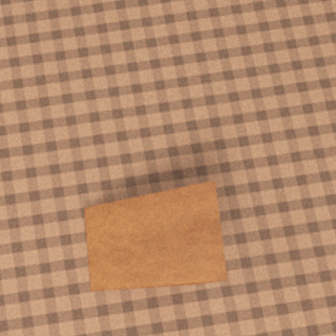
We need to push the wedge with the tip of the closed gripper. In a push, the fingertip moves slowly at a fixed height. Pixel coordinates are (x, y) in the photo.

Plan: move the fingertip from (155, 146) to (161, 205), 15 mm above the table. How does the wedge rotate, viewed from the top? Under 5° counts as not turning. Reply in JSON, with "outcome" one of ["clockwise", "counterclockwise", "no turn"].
{"outcome": "no turn"}
